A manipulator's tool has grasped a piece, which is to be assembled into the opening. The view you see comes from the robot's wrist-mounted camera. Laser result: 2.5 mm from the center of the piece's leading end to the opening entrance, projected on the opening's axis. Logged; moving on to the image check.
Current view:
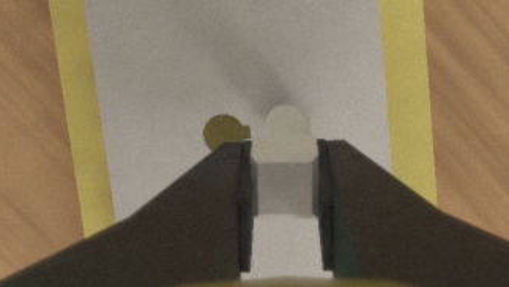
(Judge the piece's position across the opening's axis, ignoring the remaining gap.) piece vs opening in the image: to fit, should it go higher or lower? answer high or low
low

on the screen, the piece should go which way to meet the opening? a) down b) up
a

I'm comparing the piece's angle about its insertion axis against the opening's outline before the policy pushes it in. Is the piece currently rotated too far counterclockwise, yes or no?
No.

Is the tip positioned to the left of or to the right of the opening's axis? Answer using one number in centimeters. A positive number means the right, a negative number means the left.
+1.19

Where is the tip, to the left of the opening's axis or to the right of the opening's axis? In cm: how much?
1.19 cm right

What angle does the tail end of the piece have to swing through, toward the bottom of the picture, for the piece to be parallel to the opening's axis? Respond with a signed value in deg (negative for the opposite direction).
-1

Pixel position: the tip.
(285, 123)

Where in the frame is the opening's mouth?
(223, 134)

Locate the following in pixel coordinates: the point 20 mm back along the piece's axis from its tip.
(285, 148)

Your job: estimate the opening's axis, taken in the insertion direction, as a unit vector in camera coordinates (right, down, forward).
[-0.02, -0.24, 0.97]

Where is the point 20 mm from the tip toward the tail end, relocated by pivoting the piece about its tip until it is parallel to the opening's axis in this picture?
(286, 146)

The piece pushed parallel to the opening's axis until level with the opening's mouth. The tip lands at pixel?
(284, 120)
